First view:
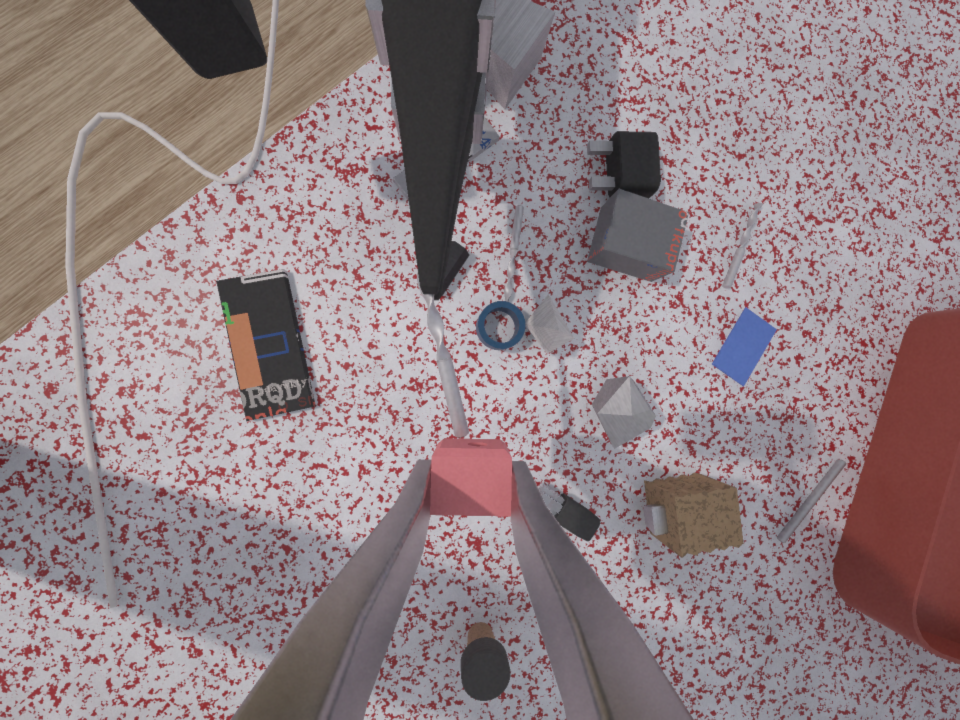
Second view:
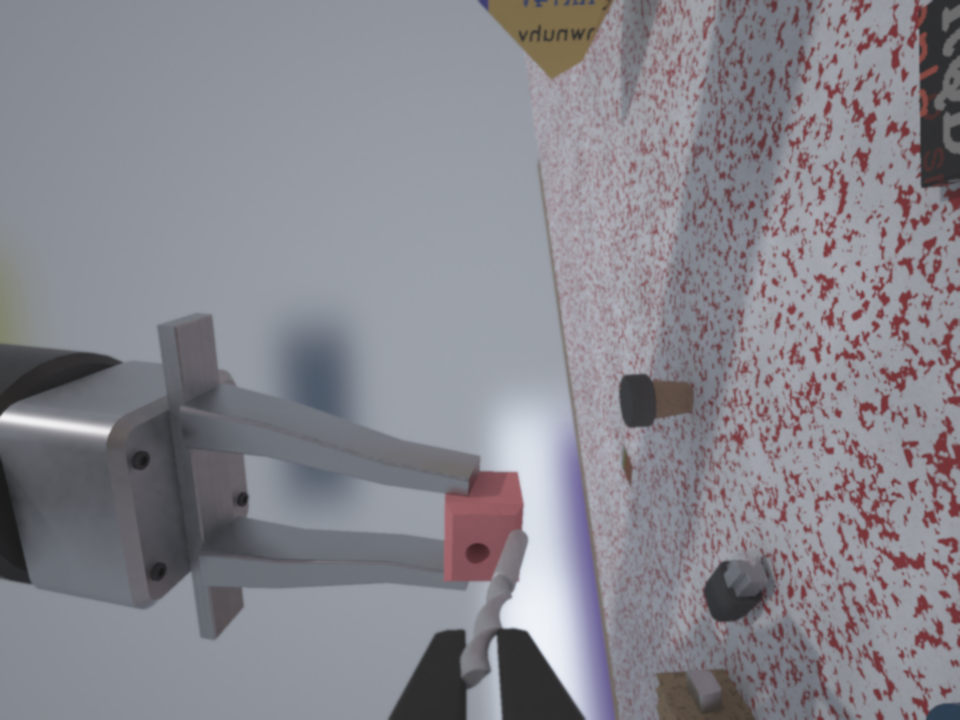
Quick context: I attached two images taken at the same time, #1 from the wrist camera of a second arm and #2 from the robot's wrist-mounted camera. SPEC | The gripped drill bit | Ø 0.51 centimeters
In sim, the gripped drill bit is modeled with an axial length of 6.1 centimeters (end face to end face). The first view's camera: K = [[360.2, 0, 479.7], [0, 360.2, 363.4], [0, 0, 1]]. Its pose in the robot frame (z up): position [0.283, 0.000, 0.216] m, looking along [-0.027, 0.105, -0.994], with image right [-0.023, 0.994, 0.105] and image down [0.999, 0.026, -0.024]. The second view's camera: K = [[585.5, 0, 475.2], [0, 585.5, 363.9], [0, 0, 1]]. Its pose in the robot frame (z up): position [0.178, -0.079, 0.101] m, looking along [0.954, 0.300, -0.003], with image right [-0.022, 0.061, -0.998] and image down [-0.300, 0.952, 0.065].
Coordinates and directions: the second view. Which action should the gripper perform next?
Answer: Tilt the gripped drill bit's back end 10.7 deg right and 15.4 deg farther from the camera, pivoting on its leading end. Move the gripped drill bit 11 mm left and 4 mm farther from the camera. Then slide it straight in.
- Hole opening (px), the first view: (477, 444)
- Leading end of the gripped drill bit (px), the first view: (462, 435)
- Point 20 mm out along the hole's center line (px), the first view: (479, 380)
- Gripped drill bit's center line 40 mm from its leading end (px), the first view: (434, 320)
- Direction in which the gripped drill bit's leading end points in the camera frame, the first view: [0.21, 0.96, 0.20]
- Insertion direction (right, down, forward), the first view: [-0.02, 1.00, -0.03]
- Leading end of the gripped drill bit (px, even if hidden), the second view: (518, 538)
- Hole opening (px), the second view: (477, 553)
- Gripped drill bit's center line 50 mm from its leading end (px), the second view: (483, 642)
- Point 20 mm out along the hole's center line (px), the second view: (479, 608)
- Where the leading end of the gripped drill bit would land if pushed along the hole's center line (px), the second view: (518, 536)
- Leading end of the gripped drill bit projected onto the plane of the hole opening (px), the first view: (462, 438)
